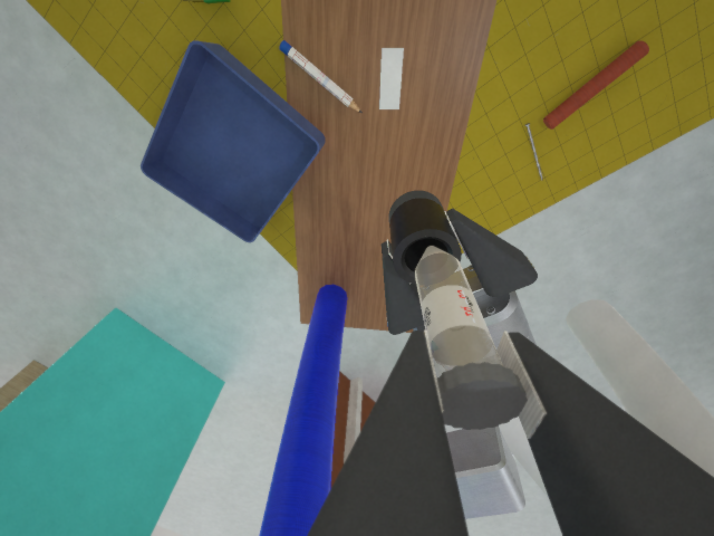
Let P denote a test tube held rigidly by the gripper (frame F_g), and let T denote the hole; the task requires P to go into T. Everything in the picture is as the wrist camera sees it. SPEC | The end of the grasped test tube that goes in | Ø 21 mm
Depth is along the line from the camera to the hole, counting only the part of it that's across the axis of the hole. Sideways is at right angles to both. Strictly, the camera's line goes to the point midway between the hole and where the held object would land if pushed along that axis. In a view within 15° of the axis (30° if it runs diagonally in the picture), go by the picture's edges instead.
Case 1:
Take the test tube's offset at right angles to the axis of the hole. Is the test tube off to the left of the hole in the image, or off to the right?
It's off to the right.

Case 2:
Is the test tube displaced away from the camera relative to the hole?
No
